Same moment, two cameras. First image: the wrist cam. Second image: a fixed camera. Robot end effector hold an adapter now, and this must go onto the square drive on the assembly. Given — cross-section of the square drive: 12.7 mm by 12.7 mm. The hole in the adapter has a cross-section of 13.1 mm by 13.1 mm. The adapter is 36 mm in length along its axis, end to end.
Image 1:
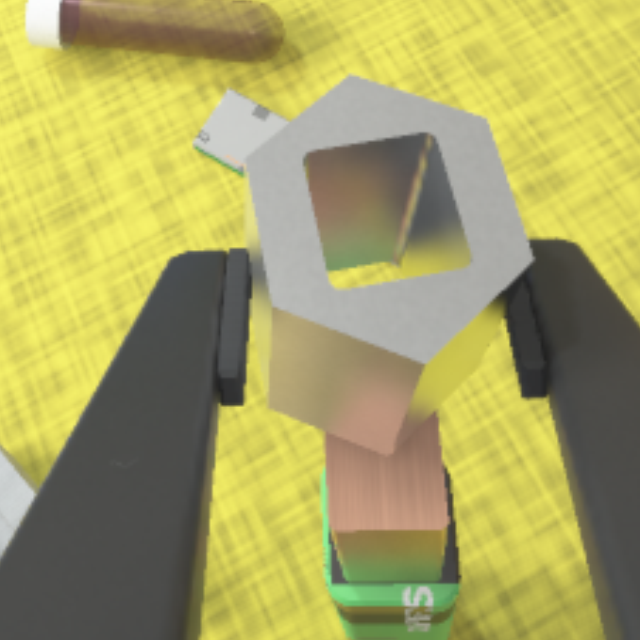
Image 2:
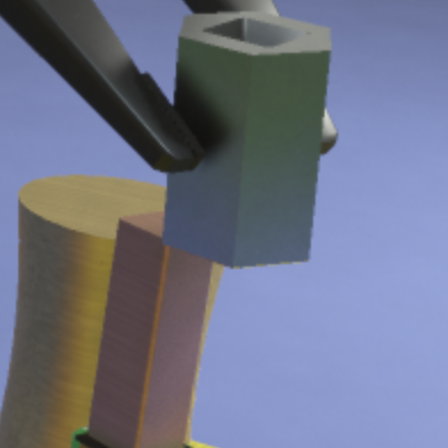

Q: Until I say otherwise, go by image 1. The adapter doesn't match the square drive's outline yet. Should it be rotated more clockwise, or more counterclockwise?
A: It should be rotated more clockwise.
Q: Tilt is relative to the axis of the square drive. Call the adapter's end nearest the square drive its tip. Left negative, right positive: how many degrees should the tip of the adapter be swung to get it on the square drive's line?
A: 6°
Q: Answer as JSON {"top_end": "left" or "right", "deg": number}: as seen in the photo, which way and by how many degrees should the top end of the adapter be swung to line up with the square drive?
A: {"top_end": "left", "deg": 6}
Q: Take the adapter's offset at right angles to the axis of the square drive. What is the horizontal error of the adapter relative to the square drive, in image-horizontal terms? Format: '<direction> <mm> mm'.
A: left 1.7 mm
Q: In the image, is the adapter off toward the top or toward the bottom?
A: Top
